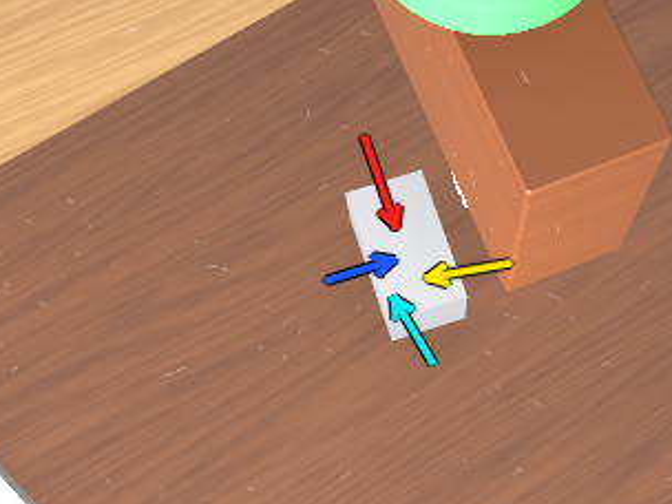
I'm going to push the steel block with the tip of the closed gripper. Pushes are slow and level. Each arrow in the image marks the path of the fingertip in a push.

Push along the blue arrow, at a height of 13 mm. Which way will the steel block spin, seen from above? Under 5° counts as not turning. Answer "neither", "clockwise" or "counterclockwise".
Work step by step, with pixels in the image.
The push goes from (327, 280) to (393, 259).
In the image, it goes mostly right.
The center of mass is at (406, 256).
The push's line passes through the center of mass.
Pushing right, through the center of mass, slides it with almost no turn.
Answer: neither
